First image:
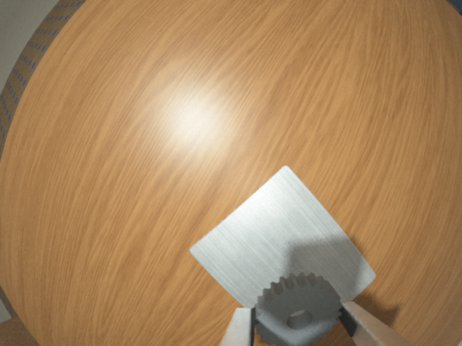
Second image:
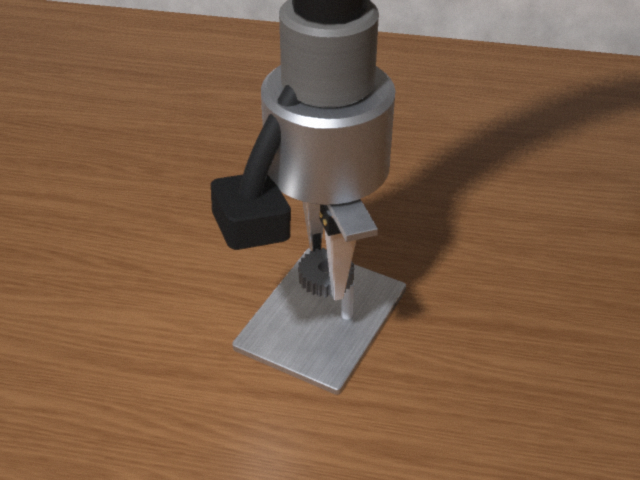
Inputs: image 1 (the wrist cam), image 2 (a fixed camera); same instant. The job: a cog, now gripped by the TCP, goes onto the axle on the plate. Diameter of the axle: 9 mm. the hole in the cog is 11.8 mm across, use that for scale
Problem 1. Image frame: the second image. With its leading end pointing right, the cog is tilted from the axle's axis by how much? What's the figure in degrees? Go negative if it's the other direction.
0
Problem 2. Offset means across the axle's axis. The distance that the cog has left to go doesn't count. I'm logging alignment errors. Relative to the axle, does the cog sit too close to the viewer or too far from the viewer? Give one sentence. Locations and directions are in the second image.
It sits too close to the viewer.
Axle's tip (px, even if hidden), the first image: (284, 321)
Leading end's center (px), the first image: (295, 307)
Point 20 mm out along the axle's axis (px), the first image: (289, 344)
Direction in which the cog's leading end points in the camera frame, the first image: [0.11, 0.07, 0.99]
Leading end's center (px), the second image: (326, 277)
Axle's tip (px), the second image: (348, 283)
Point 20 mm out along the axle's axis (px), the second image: (348, 263)
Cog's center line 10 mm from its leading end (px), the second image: (326, 268)
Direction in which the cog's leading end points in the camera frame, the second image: [0.00, 0.74, 0.67]
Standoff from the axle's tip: 9 mm
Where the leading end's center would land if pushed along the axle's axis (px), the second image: (326, 286)
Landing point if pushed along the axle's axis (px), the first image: (292, 298)
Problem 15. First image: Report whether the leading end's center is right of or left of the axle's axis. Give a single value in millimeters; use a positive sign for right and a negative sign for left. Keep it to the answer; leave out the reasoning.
7
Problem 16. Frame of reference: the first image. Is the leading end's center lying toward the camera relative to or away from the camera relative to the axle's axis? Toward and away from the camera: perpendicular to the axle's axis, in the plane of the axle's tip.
Toward
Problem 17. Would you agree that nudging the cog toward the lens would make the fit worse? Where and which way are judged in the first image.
Yes
